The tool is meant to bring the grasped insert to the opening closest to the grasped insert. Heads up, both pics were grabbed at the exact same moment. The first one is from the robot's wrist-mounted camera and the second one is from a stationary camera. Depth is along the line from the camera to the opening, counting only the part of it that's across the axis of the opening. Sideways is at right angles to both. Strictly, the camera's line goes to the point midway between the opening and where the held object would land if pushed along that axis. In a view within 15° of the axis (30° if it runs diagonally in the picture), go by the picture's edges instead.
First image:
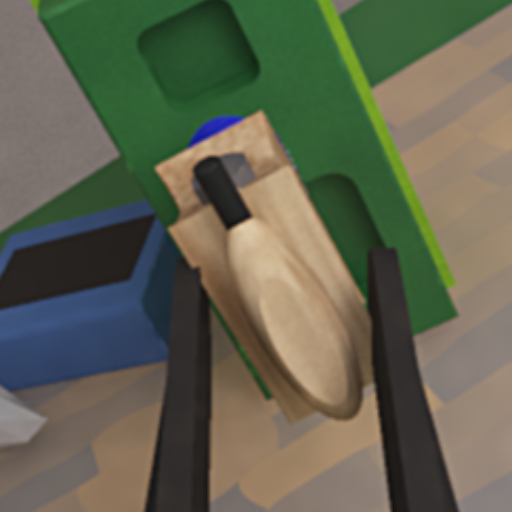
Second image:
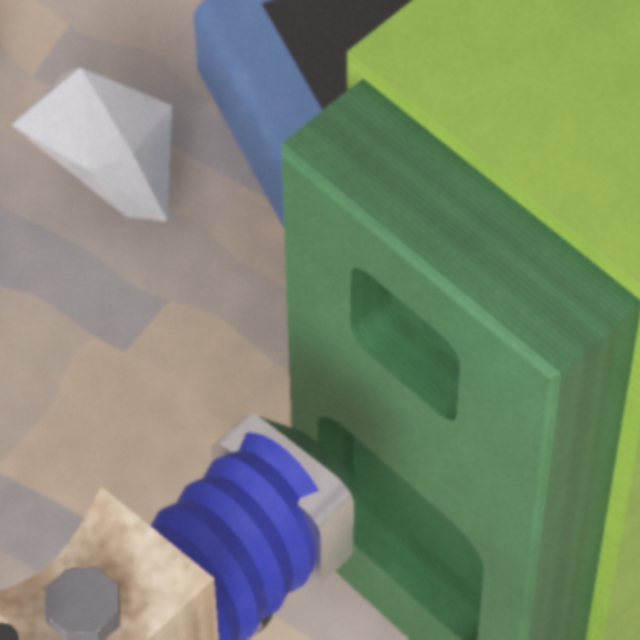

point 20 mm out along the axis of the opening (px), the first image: (210, 105)
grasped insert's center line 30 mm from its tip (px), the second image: (147, 629)
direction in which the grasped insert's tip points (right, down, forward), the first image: [-0.16, -0.45, 0.88]
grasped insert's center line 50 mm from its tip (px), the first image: (295, 319)
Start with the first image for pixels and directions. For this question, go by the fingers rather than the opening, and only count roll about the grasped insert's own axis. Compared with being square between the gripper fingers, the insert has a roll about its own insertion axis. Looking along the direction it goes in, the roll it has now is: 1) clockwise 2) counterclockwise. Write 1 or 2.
2
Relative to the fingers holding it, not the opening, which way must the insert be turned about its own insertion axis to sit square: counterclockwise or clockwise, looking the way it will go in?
Clockwise
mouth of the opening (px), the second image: (403, 344)
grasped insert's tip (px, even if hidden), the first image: (236, 163)
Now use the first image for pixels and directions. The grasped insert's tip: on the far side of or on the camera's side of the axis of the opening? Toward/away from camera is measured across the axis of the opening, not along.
far side
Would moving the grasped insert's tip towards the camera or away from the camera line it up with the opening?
towards
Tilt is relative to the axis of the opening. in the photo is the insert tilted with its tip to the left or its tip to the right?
left
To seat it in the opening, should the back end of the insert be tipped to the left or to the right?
left
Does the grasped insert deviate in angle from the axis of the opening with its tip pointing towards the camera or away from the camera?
away
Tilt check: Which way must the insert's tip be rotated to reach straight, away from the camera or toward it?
The tip must be rotated 3° toward the camera.
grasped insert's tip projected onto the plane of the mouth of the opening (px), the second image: (391, 402)
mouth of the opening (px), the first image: (199, 56)
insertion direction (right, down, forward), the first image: [-0.12, -0.50, 0.86]
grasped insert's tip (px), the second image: (321, 463)
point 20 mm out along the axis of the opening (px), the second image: (281, 450)
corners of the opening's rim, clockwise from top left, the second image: (350, 258), (460, 351), (455, 428), (350, 338)
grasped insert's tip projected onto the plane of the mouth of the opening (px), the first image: (228, 132)
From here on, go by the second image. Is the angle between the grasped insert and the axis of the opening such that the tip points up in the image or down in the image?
up
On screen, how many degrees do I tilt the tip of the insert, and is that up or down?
2°, down
